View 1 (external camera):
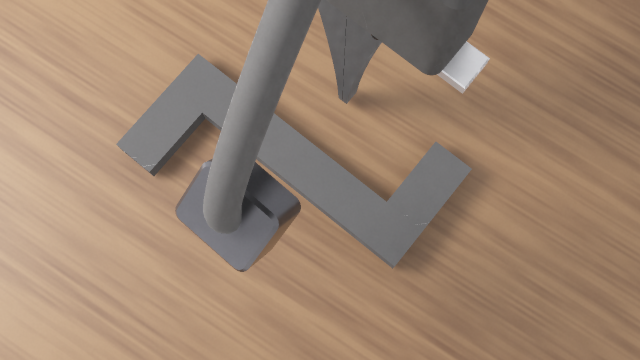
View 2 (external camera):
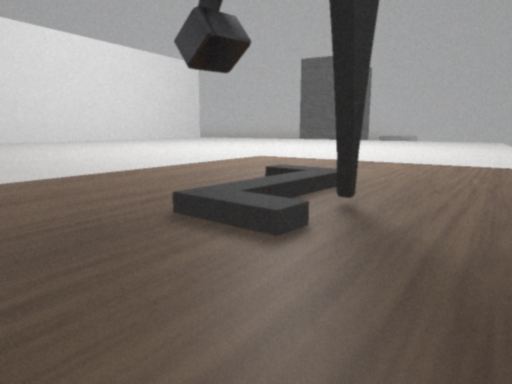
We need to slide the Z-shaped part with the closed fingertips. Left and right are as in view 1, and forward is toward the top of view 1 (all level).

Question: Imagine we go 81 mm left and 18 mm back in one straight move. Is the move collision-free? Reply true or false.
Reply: false
